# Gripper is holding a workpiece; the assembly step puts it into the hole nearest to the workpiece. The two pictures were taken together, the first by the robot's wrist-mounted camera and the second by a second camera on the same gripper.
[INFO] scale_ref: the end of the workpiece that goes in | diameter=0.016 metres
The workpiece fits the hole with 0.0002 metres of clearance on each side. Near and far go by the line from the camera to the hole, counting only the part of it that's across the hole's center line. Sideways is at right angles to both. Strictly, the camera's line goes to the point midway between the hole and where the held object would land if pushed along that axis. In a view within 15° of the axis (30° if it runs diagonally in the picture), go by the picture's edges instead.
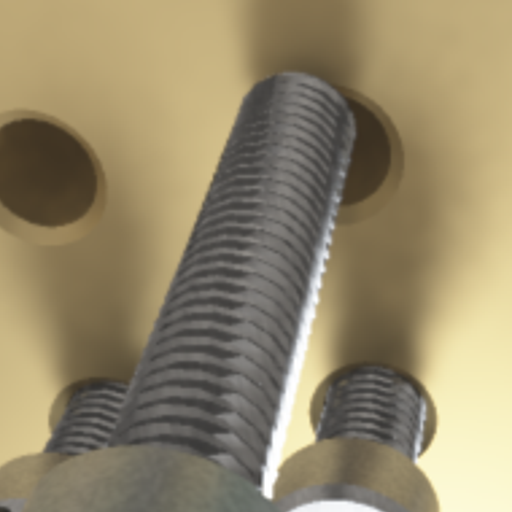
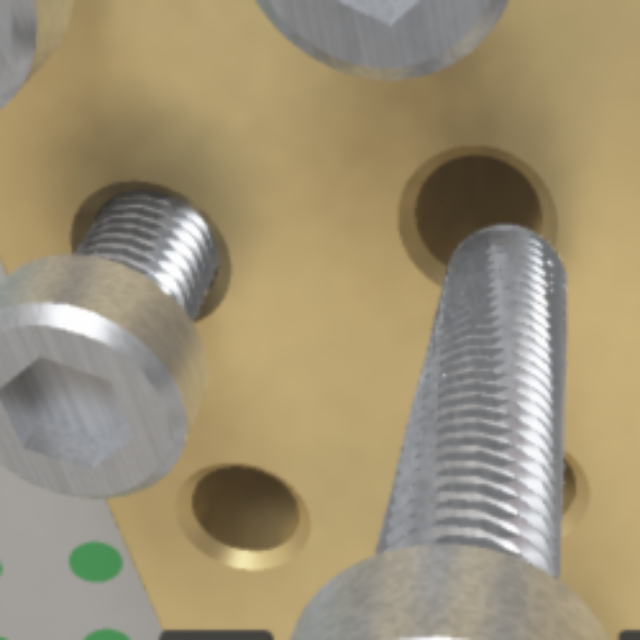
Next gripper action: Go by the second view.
Tilt the workpiece's back end 6° further from the camera, pivoting on its tip. Shift the workpiece 4.4 mm to the left and 5.4 mm nearer to the camera. Then push it straight in.
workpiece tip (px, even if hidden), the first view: (297, 125)
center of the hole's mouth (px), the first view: (331, 157)
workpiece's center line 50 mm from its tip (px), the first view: (228, 344)
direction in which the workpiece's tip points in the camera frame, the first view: [0.06, -0.67, 0.74]
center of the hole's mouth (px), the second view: (477, 224)
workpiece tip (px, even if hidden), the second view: (506, 282)
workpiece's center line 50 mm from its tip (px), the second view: (480, 476)
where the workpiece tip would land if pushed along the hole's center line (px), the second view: (507, 268)
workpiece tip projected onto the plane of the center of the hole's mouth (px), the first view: (302, 114)
